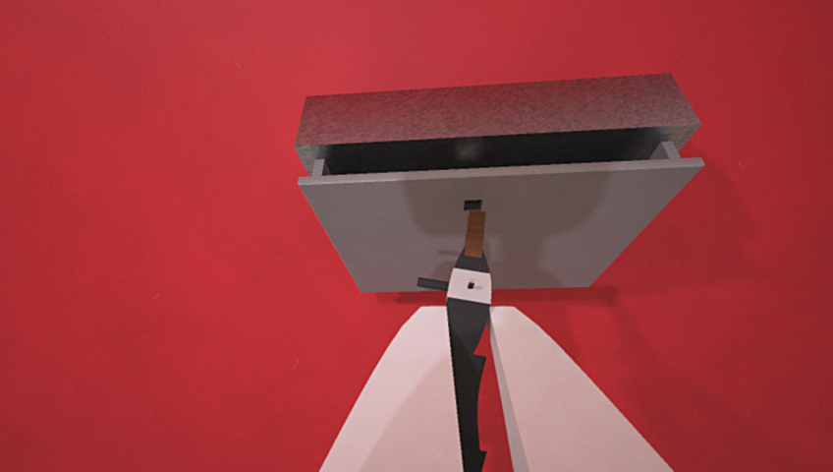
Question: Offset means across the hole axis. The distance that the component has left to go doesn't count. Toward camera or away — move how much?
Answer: 1 mm away from the camera.
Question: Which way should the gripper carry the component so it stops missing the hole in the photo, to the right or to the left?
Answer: It should carry it to the left.
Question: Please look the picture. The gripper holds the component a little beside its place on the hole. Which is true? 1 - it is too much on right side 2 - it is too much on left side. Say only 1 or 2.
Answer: 1
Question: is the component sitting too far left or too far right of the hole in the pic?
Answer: too far right
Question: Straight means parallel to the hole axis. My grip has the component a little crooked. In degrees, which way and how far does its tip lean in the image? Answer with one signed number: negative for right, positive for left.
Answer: -9.7°
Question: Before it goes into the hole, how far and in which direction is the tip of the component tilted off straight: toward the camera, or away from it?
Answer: 2.2° away from the camera
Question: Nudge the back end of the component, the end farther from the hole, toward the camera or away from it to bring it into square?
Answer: Away from it
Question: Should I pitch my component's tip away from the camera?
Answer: No.
